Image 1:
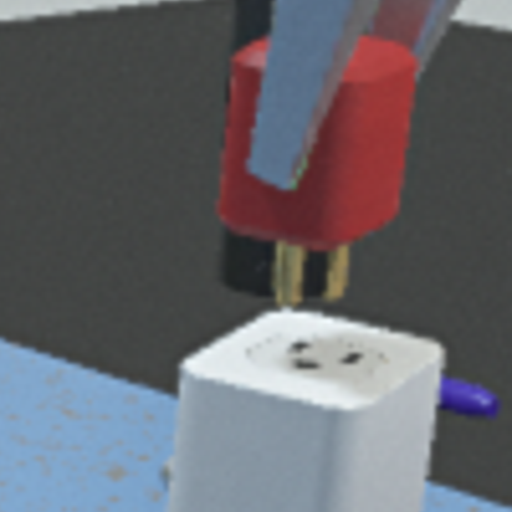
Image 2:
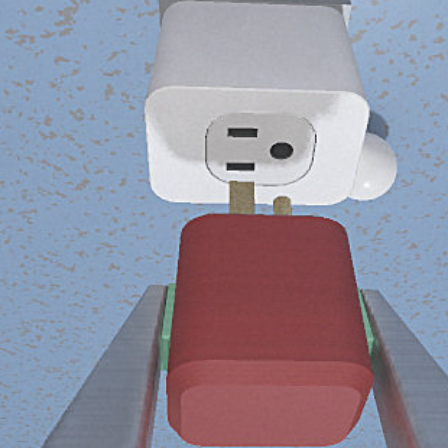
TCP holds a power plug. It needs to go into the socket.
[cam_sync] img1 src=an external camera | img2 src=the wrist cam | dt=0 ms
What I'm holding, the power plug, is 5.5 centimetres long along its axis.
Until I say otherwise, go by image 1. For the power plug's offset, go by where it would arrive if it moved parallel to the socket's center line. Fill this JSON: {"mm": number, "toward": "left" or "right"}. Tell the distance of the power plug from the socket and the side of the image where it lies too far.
{"mm": 5.5, "toward": "left"}
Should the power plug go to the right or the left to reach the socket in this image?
The right
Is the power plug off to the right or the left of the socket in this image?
The left
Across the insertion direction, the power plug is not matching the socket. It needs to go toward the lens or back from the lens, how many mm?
Toward the lens, 2.2 mm.
